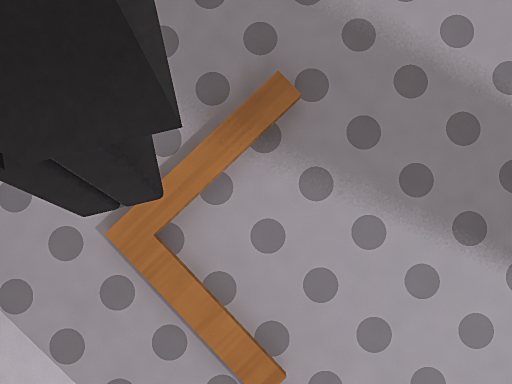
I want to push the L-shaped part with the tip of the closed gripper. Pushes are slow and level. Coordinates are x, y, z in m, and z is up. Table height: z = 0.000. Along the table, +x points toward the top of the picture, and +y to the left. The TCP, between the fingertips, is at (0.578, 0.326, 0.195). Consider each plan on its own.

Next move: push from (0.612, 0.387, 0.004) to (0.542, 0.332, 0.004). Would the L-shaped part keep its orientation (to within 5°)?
No

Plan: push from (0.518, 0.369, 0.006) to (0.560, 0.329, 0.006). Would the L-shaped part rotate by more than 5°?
No.

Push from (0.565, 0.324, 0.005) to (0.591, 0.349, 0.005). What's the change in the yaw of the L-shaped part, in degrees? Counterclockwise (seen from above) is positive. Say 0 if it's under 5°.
0
